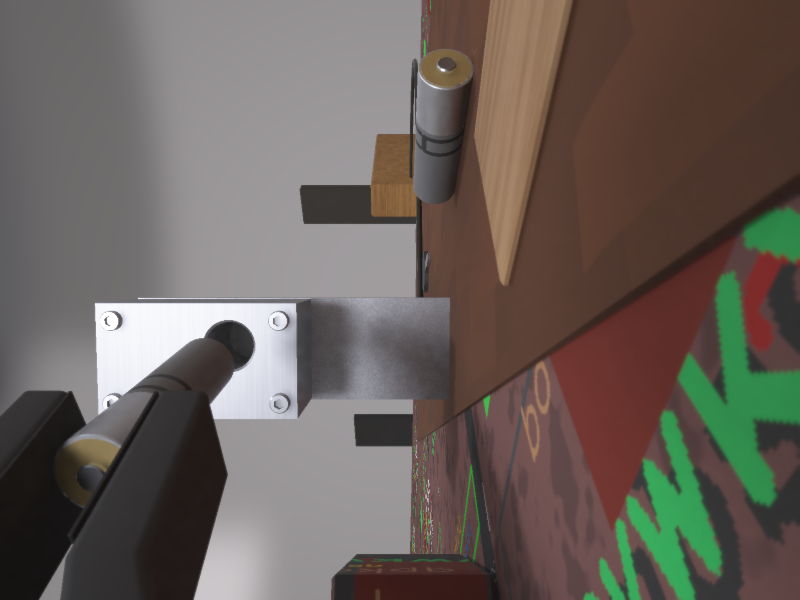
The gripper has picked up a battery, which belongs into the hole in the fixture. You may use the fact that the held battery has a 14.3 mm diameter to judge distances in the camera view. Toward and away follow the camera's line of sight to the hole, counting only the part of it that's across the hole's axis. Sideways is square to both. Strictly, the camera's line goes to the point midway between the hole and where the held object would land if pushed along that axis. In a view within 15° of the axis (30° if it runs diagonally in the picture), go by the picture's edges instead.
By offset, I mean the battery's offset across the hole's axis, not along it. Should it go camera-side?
No.

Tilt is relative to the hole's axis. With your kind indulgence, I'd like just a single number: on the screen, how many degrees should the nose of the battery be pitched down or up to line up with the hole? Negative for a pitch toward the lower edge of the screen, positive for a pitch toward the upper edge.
-10°

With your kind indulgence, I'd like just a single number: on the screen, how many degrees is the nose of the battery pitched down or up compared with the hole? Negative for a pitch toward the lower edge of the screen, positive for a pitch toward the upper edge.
+10°

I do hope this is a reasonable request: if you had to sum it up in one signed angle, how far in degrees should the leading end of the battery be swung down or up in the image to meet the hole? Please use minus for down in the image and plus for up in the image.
-10°
